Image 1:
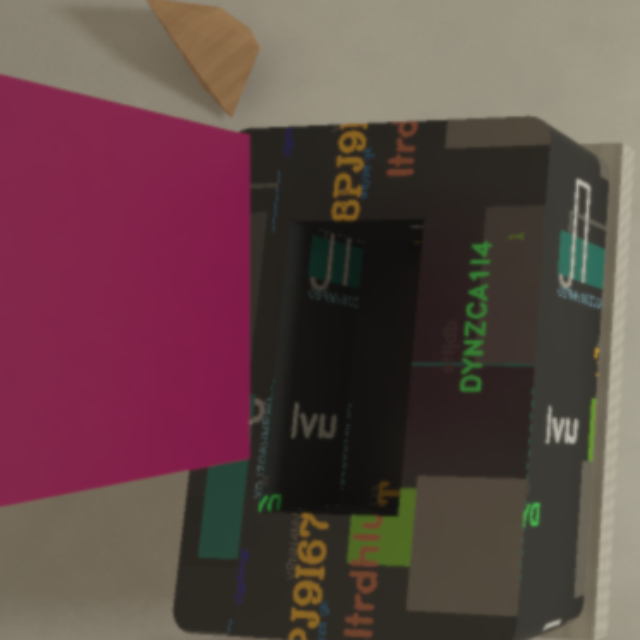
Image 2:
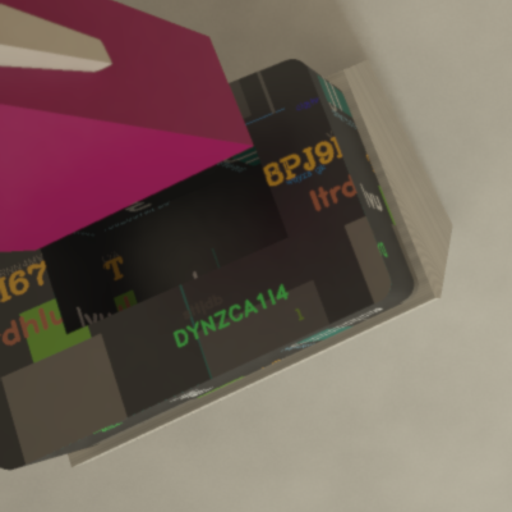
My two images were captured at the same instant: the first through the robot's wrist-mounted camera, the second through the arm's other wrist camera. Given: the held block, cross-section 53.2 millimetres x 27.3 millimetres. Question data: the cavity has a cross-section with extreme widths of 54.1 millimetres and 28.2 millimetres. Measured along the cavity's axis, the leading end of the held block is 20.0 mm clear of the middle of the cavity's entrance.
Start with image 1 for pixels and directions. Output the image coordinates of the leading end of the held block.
(175, 296)

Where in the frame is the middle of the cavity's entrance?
(342, 364)

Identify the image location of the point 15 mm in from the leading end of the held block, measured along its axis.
(89, 294)

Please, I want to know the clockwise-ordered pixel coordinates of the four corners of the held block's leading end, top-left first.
(101, 138), (251, 135), (251, 458), (101, 455)

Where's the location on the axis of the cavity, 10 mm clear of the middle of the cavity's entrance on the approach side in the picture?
(299, 359)

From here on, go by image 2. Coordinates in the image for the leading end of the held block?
(124, 142)

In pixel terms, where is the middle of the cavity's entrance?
(161, 232)

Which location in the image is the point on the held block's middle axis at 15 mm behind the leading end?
(64, 134)

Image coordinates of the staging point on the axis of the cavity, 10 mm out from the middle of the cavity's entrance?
(134, 228)

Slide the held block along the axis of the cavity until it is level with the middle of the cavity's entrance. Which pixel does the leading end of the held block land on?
(180, 159)

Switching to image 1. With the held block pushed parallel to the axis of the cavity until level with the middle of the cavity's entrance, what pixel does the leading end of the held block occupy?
(272, 313)

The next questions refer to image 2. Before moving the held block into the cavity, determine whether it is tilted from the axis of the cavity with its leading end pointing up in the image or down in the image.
up

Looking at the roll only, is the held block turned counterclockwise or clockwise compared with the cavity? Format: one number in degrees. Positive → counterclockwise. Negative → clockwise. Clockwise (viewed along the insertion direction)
0

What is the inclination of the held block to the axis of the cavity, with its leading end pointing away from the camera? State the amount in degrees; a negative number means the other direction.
-4

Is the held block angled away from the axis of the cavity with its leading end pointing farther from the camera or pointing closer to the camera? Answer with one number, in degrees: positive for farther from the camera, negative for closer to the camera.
-4
